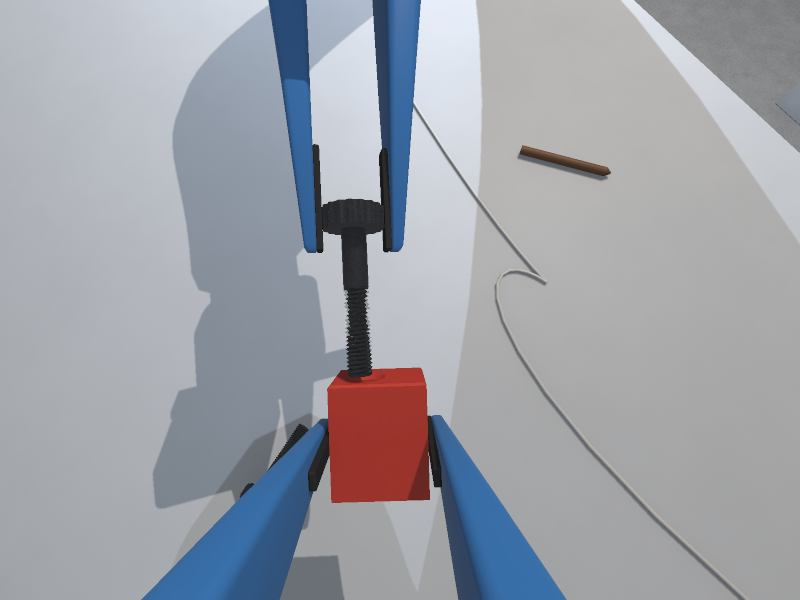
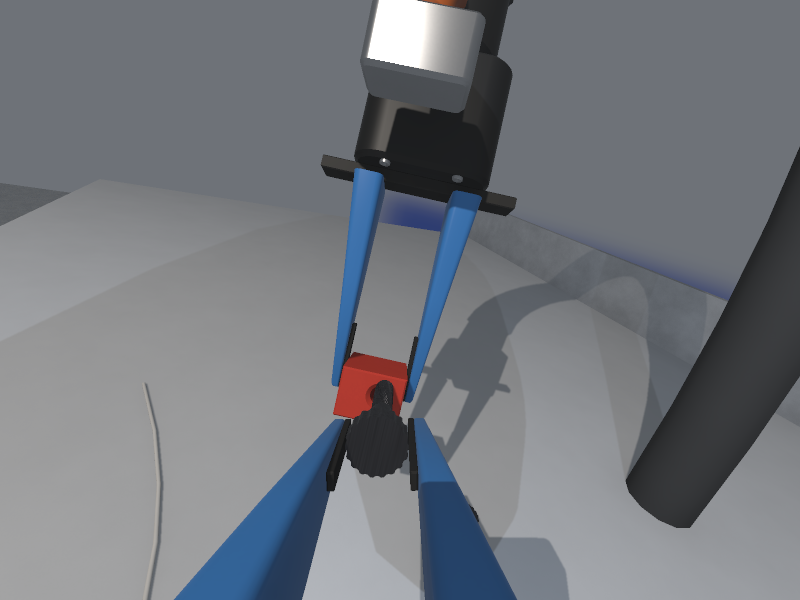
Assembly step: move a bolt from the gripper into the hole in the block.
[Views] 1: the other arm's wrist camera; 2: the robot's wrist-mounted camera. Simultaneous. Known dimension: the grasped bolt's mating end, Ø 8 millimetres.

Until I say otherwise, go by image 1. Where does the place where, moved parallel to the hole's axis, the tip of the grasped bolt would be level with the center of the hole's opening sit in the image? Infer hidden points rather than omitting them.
(360, 380)

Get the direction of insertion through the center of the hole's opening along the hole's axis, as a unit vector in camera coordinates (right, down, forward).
[0.03, 1.00, 0.03]

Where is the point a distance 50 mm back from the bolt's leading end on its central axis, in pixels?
(352, 212)

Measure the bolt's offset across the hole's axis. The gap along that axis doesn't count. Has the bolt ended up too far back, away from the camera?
No

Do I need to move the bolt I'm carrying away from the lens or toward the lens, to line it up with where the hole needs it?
I need to move it away from the lens.

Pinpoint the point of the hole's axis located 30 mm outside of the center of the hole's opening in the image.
(363, 282)

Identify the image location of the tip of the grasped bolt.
(360, 375)

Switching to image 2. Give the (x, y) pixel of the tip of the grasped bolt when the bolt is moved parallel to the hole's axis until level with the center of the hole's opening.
(384, 387)

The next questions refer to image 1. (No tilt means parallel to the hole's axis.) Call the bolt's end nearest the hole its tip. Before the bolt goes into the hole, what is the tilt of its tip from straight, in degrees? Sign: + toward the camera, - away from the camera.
+3°

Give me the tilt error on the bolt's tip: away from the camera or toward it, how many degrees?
Toward the camera, 3°

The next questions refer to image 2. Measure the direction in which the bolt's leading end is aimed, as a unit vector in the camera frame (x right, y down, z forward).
[0.00, -0.10, 1.00]

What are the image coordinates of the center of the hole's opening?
(378, 396)

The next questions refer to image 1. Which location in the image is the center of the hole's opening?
(366, 376)

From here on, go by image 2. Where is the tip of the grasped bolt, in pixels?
(384, 388)

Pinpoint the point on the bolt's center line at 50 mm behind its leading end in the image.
(377, 444)

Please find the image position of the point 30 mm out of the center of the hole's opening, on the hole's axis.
(373, 422)

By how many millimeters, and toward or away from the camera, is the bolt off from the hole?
4.8 mm toward the camera.

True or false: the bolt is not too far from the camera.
True
